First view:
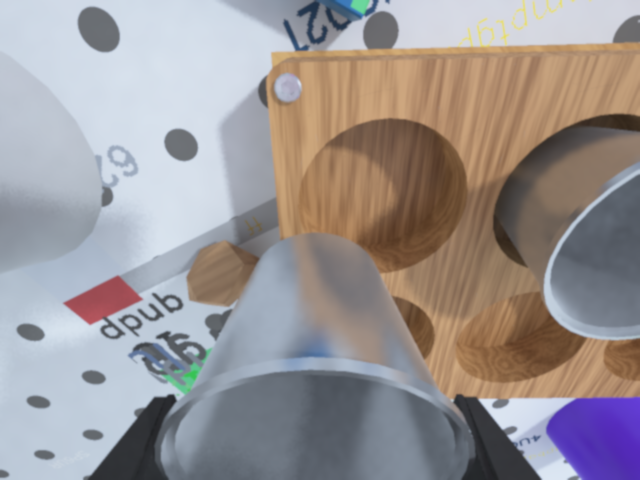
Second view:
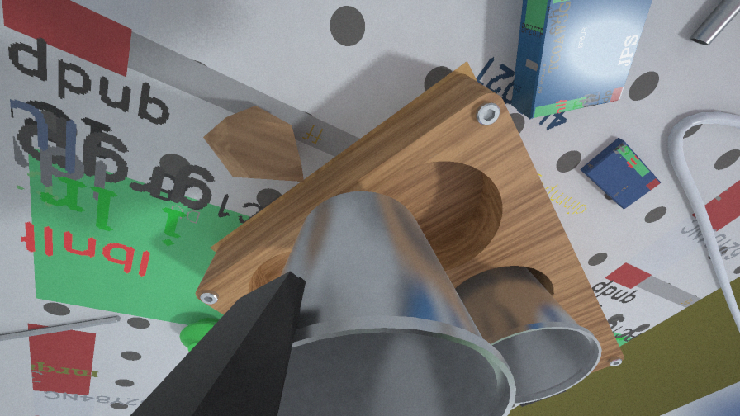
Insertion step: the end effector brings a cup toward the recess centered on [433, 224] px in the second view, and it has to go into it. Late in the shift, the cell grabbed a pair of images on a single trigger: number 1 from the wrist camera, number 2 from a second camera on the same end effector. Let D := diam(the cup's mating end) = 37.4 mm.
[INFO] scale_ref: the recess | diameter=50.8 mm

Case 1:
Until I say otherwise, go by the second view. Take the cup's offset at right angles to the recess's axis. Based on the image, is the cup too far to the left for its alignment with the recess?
Yes
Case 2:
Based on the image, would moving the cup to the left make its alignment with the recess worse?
Yes
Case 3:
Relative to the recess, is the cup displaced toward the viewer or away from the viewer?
Toward the viewer
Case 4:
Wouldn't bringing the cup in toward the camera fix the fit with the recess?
No
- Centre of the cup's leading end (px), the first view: [316, 287]
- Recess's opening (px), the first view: [381, 206]
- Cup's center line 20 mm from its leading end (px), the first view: [315, 339]
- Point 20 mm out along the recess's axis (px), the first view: [394, 239]
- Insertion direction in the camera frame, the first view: [0.00, -0.53, 0.85]
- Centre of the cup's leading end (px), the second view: [360, 242]
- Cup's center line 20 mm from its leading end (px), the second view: [363, 291]
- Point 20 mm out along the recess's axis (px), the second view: [447, 262]
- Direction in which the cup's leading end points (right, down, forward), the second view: [-0.06, -0.55, 0.83]
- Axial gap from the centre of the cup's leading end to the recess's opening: 15.2 mm
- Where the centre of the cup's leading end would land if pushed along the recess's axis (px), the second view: [358, 215]
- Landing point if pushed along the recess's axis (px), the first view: [316, 259]
